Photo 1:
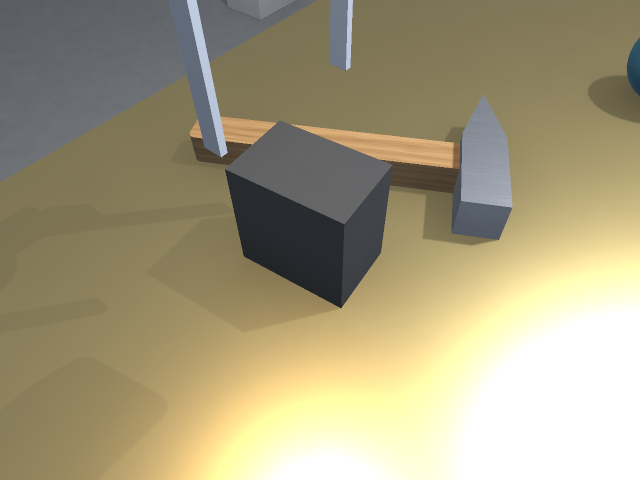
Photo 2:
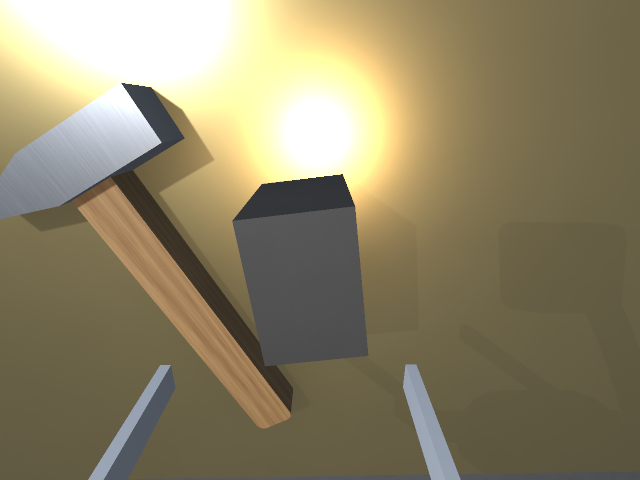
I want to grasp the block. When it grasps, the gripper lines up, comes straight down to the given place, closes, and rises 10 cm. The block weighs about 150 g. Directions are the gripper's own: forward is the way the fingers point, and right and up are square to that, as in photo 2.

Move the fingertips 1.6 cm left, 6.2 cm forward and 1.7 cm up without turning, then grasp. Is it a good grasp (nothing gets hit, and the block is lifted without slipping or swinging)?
No.

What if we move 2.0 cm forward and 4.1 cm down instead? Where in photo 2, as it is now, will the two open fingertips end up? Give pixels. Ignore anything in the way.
(207, 415) and (383, 414)

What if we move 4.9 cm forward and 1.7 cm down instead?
(221, 327) and (376, 327)
